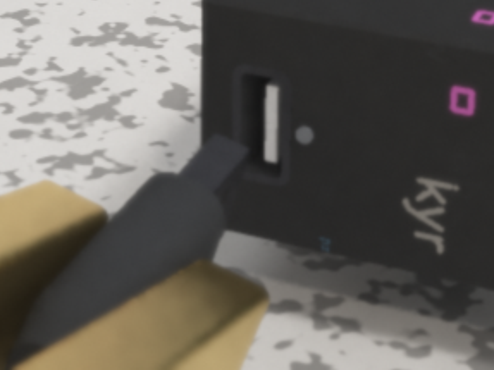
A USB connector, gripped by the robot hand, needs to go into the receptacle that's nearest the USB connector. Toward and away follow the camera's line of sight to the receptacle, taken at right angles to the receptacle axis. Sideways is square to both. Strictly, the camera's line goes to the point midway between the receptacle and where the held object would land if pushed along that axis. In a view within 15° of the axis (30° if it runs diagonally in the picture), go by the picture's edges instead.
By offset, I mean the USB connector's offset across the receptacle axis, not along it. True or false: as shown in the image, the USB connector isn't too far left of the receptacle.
True
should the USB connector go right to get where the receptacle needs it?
no
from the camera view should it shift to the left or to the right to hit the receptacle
to the left
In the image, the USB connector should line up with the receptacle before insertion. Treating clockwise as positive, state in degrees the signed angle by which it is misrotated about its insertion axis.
+15.6°
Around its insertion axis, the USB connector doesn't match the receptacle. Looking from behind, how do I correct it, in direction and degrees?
Counter-clockwise by 15.6°
